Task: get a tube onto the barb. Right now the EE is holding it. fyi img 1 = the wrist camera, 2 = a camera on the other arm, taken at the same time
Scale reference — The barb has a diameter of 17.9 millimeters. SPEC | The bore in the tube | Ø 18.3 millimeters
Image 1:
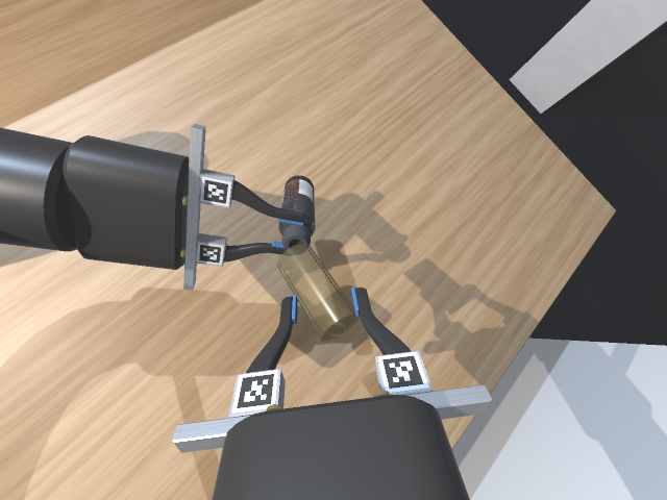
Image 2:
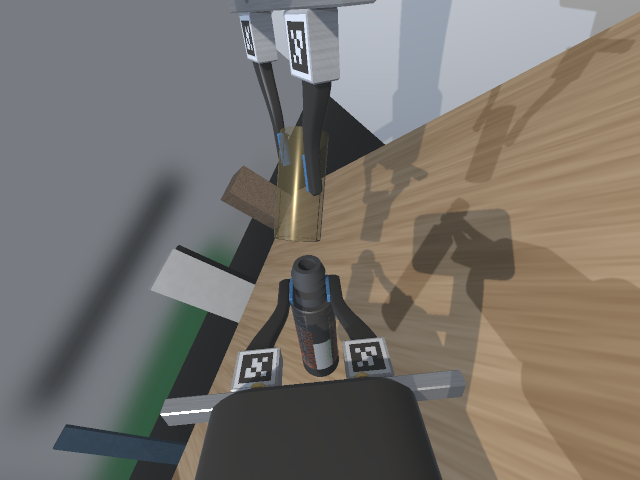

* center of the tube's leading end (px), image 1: (294, 257)
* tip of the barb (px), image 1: (295, 245)
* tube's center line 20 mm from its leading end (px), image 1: (312, 284)
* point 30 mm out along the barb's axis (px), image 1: (294, 275)
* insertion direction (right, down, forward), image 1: [-0.07, -0.54, 0.84]
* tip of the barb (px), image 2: (306, 264)
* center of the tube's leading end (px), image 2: (297, 239)
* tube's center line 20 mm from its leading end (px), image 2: (300, 195)
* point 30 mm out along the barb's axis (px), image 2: (299, 214)
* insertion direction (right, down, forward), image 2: [0.08, 0.78, 0.62]
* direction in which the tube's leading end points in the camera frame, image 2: [-0.08, 0.99, 0.09]
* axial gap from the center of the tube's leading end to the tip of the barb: 17 mm
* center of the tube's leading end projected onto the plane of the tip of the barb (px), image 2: (301, 265)
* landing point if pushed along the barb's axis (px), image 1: (295, 241)
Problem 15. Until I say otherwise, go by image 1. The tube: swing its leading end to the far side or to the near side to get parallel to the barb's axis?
far side
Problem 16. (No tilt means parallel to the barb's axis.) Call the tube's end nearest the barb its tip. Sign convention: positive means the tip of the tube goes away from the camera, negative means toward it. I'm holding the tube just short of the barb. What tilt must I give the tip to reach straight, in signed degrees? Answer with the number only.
18
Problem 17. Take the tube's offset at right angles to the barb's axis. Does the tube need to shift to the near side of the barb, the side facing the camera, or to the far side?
far
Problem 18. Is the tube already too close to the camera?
Yes
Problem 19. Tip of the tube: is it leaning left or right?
Left.
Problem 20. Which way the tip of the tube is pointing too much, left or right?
It points too much to the left.
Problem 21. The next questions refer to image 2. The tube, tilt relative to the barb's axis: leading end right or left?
left
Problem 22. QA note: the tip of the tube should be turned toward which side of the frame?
Right
